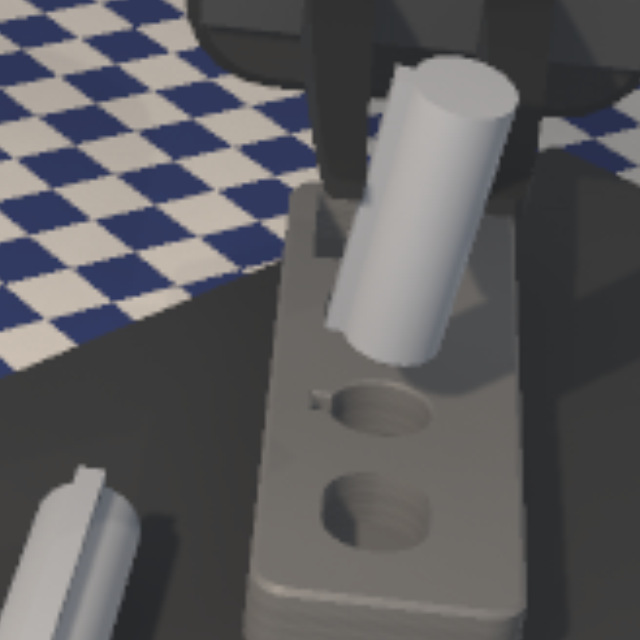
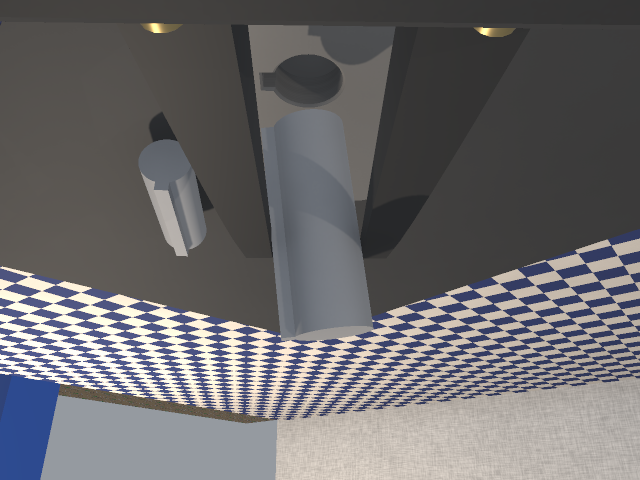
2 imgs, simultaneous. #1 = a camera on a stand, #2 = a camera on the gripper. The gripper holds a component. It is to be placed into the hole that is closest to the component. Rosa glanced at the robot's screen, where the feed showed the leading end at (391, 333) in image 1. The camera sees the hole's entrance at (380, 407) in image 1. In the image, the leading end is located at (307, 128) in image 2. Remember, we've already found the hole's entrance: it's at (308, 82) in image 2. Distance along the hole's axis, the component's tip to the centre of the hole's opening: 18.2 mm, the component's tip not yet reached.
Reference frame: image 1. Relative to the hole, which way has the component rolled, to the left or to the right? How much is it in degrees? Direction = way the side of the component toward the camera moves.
0 degrees
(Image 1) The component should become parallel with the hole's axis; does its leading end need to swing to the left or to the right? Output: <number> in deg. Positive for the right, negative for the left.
7
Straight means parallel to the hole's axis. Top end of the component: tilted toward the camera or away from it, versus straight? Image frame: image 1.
Toward
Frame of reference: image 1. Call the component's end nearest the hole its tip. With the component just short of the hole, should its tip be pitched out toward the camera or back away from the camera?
Out toward the camera
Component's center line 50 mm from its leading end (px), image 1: (450, 138)
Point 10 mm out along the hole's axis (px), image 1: (386, 367)
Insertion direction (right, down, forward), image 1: [-0.08, 0.81, 0.58]
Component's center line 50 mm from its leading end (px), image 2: (328, 289)
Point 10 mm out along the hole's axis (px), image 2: (308, 107)
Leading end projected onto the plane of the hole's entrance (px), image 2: (308, 82)
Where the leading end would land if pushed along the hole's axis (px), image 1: (380, 407)
